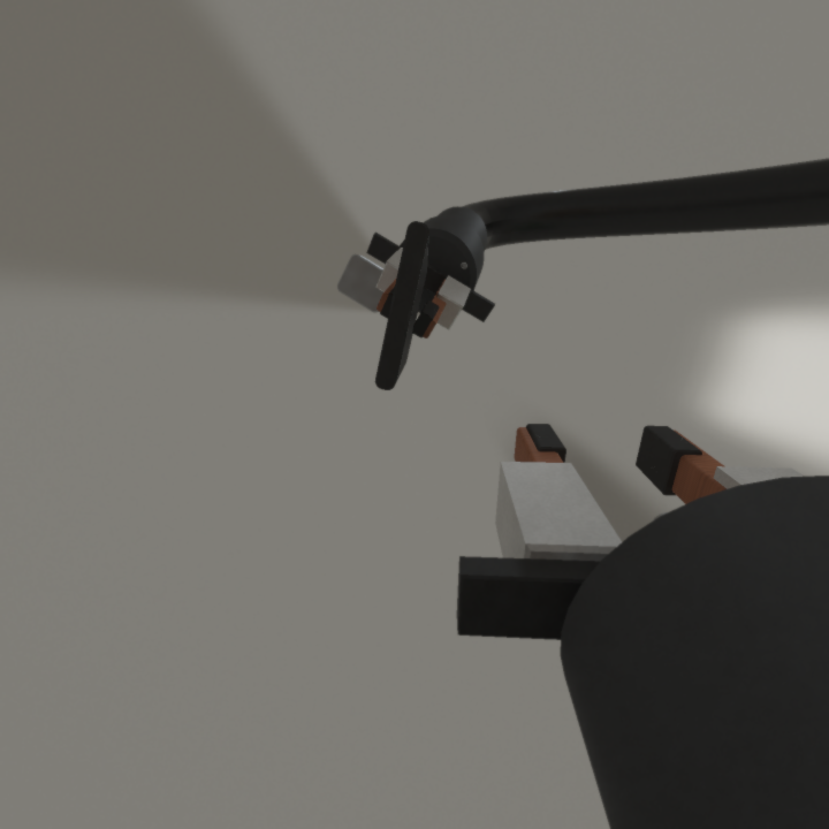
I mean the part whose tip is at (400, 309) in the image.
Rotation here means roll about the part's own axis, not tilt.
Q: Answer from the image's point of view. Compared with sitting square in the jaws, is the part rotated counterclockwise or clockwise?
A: Counterclockwise
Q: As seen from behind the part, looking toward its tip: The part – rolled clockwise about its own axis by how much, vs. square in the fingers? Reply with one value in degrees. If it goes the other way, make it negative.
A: 17
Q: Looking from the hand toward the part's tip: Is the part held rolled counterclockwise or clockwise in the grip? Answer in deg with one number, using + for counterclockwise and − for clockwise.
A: -17
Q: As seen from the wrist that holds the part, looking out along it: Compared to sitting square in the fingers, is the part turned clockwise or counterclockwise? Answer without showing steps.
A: Clockwise
